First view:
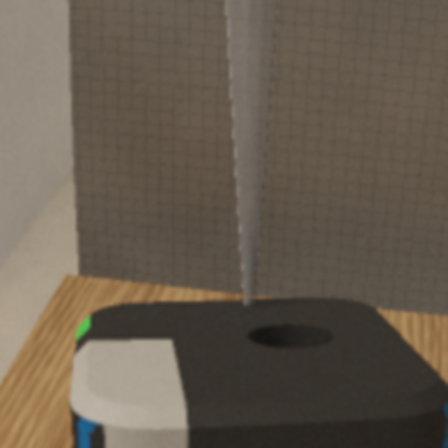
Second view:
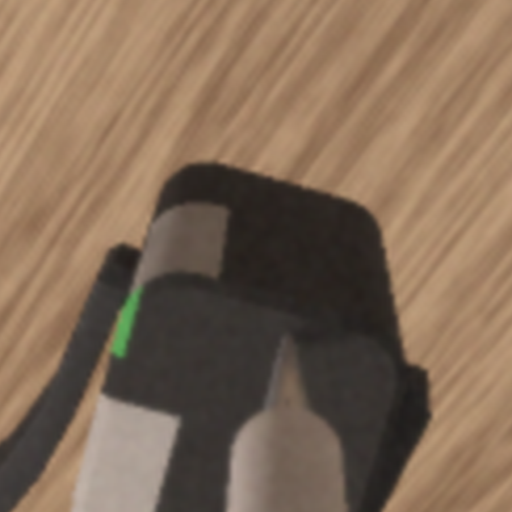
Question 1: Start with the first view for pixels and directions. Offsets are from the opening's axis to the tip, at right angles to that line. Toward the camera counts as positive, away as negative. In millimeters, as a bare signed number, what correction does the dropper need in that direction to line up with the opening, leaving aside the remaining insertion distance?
10.5
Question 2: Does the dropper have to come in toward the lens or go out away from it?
in
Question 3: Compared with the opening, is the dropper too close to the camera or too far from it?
Too far
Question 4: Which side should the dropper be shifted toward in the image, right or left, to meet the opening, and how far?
Right, 3.8 mm
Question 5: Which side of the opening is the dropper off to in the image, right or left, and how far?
Left, 3.8 mm
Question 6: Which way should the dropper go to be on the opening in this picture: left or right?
right
